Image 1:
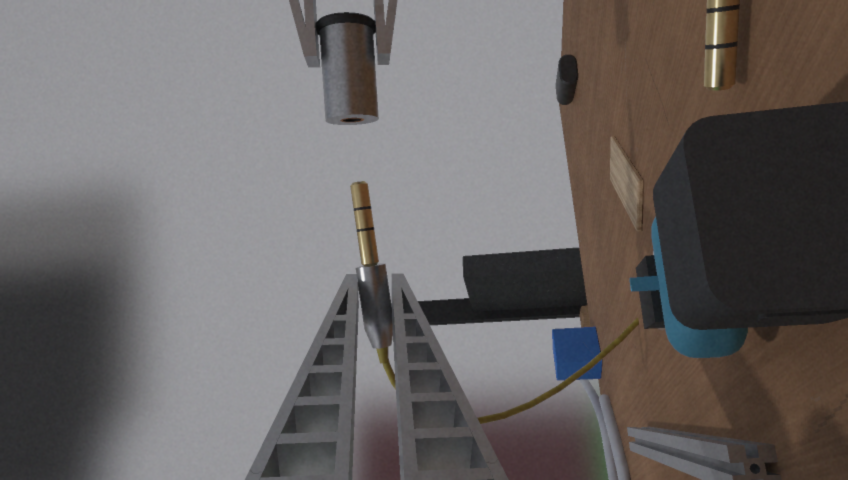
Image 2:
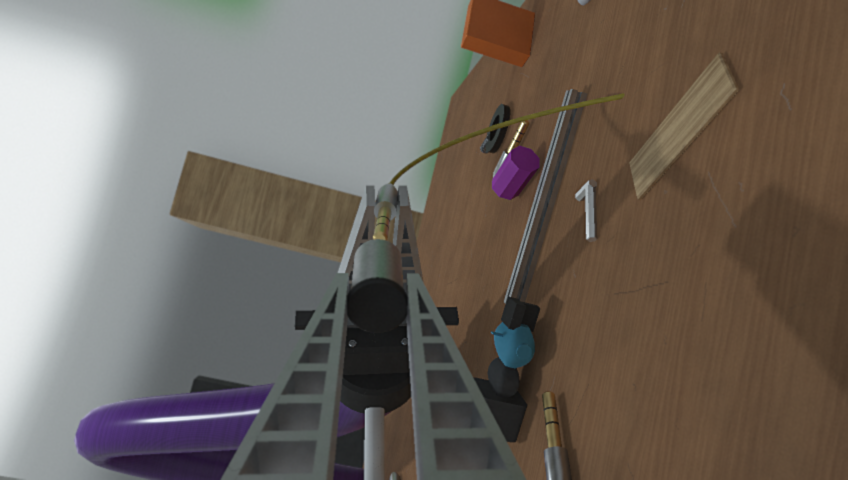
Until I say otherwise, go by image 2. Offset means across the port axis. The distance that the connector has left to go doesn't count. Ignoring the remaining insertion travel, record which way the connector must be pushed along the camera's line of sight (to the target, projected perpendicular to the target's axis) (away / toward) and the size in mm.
Toward, 1.6 mm
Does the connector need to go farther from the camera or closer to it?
Closer to the camera, by 1.6 mm.
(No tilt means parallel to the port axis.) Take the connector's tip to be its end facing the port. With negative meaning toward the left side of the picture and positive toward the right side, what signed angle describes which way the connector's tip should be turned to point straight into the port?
+4°
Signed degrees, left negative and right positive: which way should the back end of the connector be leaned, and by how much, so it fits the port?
-4°
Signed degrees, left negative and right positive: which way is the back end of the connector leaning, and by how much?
+4°
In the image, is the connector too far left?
No
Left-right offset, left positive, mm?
-0.8 mm
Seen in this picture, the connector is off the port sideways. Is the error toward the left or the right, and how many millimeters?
Toward the right, 0.8 mm
